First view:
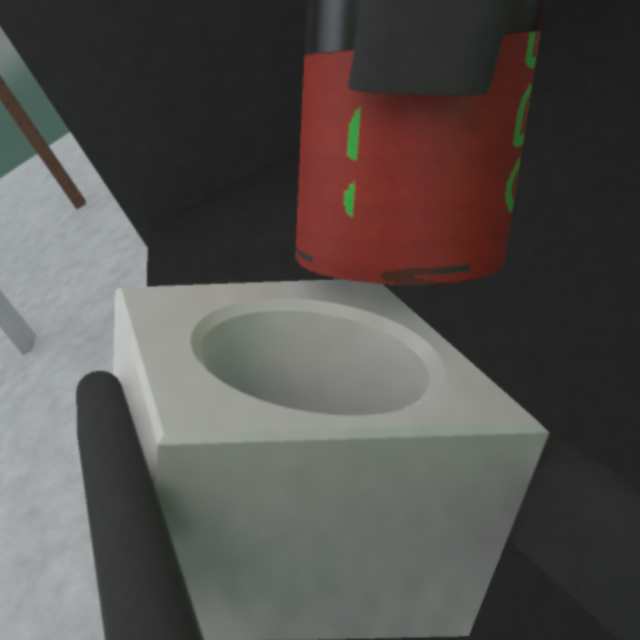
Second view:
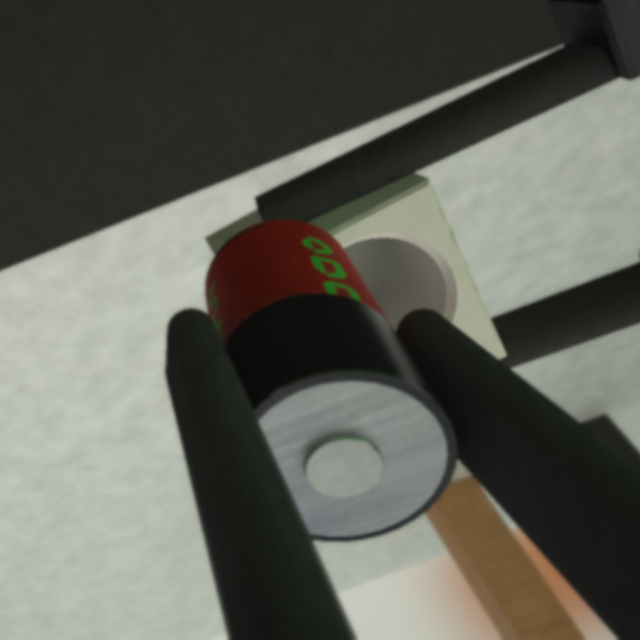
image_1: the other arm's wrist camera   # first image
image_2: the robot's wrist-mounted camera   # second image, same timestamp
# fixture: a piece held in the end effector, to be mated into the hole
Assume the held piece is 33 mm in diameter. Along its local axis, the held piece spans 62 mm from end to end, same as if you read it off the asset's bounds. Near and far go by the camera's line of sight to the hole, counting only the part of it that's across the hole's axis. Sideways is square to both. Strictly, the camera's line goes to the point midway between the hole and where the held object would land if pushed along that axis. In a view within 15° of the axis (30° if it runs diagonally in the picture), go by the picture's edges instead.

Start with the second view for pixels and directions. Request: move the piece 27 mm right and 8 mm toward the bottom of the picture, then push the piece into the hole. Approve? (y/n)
No. Swing the piece's tail end 5° right and 7° toward the top of the picture, pivoting on its tip. Then make that move, and slide it straight in.
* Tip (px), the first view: [393, 259]
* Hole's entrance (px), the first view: [310, 348]
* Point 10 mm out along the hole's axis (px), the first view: [320, 292]
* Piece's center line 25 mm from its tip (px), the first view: [407, 115]
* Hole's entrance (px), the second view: [377, 307]
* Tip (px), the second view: [277, 285]
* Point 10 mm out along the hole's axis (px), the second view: [394, 323]
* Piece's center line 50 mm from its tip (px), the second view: [325, 418]
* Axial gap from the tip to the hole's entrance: 7 mm
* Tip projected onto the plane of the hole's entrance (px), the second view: [269, 275]
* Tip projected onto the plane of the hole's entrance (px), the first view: [385, 294]
